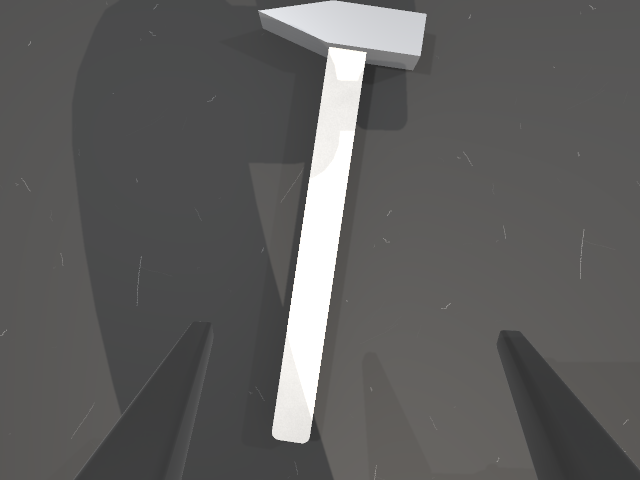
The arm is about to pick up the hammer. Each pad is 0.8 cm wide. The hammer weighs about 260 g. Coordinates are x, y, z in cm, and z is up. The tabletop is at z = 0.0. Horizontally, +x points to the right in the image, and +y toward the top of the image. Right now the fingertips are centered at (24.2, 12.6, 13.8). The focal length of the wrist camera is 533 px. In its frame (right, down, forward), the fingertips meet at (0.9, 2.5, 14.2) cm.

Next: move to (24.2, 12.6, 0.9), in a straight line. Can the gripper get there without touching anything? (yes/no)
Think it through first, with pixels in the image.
Path of the gripper's tip: (355, 334) to (338, 292)
Height above the table: 13.8 cm to 0.9 cm
Nothing is in the way.
Answer: yes

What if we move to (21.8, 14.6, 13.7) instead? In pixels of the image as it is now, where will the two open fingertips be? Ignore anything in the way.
(122, 253) and (405, 262)

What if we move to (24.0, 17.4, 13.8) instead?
(205, 149) and (489, 157)
